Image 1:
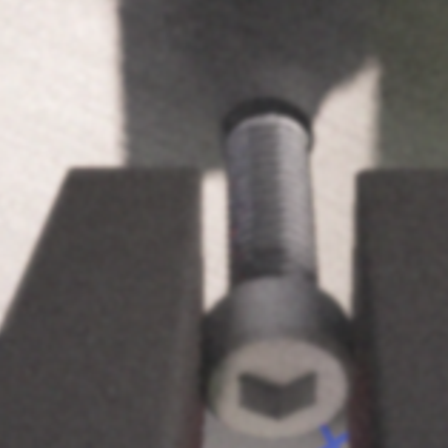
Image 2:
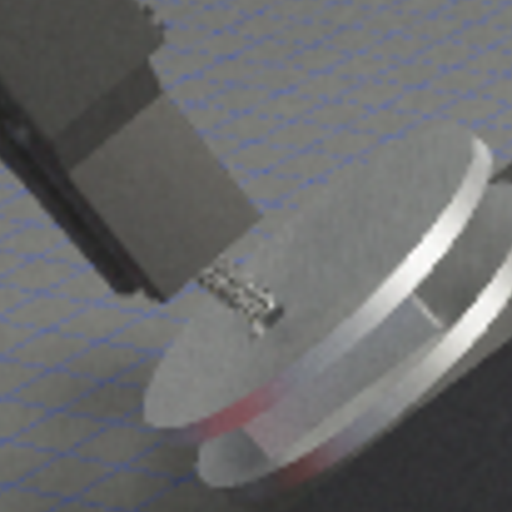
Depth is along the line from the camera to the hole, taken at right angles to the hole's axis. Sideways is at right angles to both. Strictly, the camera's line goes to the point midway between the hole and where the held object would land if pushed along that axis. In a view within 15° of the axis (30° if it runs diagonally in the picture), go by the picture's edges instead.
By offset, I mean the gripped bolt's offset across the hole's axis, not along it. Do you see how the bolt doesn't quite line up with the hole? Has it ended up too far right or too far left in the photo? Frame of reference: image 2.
It's ended up too far right.

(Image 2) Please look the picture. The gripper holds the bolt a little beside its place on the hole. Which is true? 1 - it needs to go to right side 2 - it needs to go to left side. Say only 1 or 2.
2

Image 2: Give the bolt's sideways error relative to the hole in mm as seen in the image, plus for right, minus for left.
+0.6 mm

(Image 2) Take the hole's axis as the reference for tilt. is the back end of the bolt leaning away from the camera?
no

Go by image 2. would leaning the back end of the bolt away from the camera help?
yes

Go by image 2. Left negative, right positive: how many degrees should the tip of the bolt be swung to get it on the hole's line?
-7°

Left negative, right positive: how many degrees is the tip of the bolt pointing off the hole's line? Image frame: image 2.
7°

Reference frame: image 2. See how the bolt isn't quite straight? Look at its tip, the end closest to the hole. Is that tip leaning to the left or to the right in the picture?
Right
